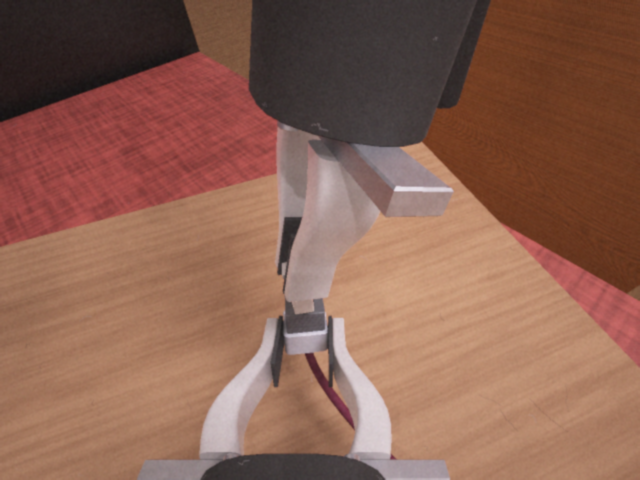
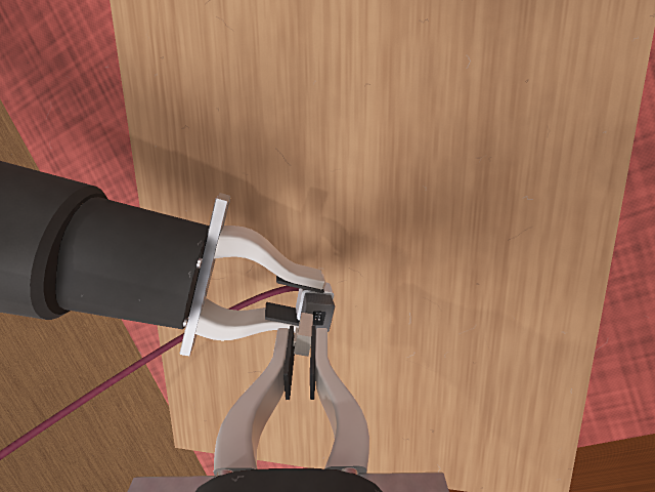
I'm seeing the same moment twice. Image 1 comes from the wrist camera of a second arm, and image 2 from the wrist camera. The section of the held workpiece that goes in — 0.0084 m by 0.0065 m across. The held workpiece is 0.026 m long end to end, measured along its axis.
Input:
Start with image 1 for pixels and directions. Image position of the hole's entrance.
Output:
(304, 302)
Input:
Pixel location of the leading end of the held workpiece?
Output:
(304, 307)
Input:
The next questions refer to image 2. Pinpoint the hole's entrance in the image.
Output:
(318, 318)
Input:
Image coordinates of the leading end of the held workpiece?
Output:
(306, 320)
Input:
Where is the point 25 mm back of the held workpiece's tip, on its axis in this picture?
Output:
(303, 344)
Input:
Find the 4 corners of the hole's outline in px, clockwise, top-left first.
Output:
(313, 310), (326, 311), (323, 325), (310, 324)
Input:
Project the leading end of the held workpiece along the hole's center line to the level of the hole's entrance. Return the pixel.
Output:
(305, 316)
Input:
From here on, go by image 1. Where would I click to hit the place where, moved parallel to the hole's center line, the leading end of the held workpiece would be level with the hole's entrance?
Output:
(304, 313)
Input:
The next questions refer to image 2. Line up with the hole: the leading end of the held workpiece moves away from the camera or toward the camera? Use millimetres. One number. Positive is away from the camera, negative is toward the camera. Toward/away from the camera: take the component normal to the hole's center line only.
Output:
2.9
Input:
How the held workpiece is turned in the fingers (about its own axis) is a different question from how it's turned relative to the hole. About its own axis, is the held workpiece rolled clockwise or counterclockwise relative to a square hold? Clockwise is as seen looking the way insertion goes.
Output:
Clockwise
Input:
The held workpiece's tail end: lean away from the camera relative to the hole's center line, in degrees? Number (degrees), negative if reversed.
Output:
-10.3
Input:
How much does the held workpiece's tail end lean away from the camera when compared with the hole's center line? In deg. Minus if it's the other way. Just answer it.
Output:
-10.3
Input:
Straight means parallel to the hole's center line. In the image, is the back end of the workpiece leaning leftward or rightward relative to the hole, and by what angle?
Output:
Leftward, 7.2°
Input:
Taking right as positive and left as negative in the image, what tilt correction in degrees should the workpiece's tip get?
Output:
-7.2°
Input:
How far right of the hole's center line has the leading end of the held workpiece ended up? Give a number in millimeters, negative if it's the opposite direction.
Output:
-6.7
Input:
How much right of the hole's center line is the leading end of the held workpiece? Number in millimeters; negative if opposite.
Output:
-6.7
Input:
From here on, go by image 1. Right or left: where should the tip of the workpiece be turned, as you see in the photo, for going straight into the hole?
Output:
left
